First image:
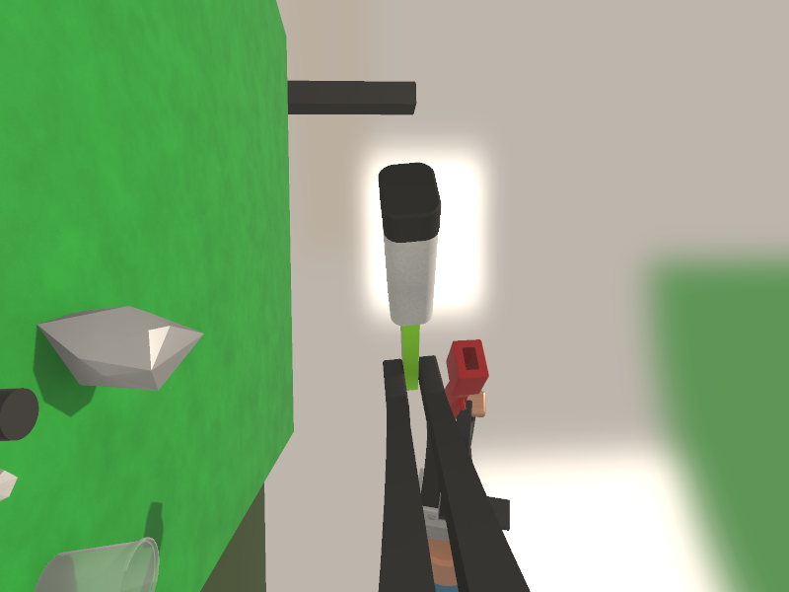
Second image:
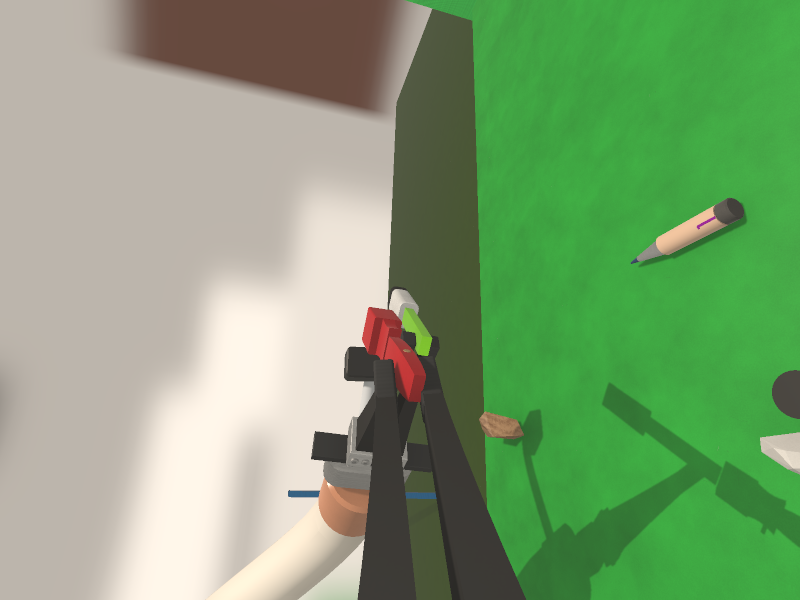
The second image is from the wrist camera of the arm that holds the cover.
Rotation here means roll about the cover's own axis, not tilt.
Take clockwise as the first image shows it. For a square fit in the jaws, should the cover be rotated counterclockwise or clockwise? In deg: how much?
15 degrees clockwise
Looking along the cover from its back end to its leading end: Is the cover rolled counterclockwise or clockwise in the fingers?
Clockwise
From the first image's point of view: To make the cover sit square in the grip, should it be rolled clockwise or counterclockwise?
Clockwise
